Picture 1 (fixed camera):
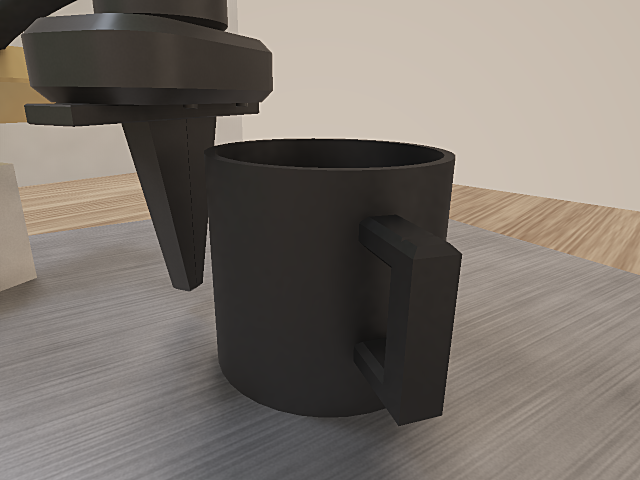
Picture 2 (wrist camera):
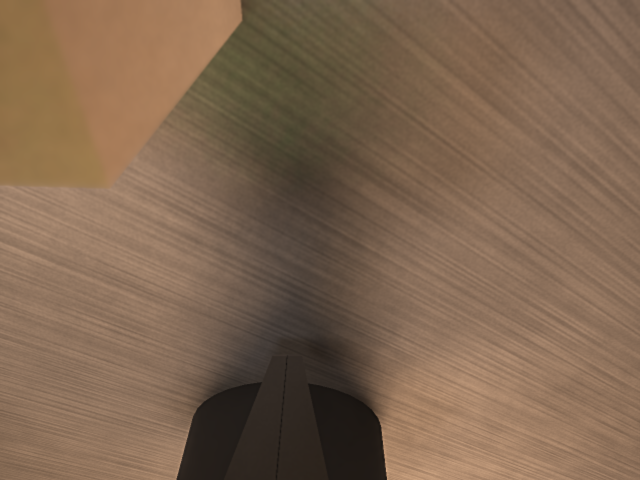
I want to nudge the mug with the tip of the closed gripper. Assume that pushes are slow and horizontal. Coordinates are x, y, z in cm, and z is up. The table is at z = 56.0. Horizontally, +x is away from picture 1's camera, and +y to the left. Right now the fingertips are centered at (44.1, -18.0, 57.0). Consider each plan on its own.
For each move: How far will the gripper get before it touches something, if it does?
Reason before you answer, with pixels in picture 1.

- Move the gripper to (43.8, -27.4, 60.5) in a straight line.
Path of the gripper's tip: (188, 287) to (399, 217)
Height above the table: 1.0 cm to 4.5 cm
After 2.5 cm, a finger hits the mug at (237, 142).
Answer: About 2.5 cm

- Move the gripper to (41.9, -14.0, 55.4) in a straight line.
Path of the gripper's tip: (188, 287) to (79, 342)
Height above the table: 1.0 cm to -0.6 cm
After 3.1 cm, a finger hits the table at (134, 319).
Answer: About 3.1 cm
